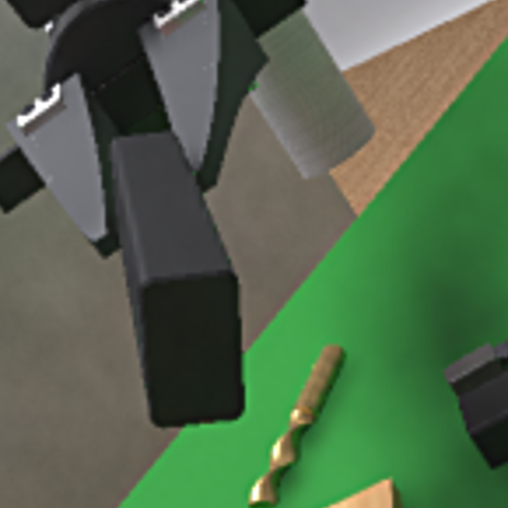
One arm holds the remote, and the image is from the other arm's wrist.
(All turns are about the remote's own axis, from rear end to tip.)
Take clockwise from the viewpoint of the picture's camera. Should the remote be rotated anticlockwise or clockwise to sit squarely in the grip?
Anticlockwise

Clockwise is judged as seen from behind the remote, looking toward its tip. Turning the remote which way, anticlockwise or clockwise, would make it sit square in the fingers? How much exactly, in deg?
Clockwise, 30 degrees

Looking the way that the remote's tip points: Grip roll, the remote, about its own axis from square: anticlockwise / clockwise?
Anticlockwise

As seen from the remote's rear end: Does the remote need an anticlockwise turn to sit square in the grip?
No
